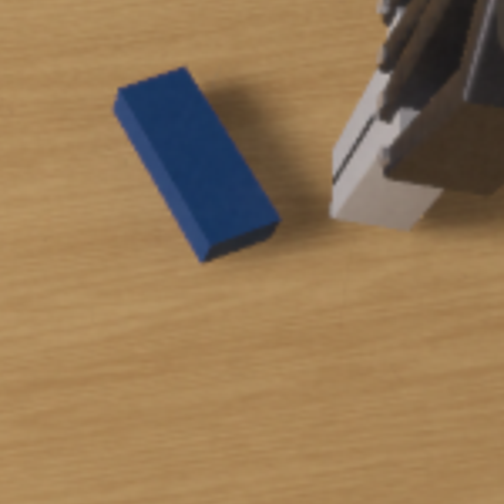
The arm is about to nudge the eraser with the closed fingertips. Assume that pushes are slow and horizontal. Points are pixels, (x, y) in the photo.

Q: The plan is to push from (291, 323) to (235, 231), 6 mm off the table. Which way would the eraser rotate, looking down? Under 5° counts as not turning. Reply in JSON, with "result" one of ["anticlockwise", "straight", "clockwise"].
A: {"result": "straight"}
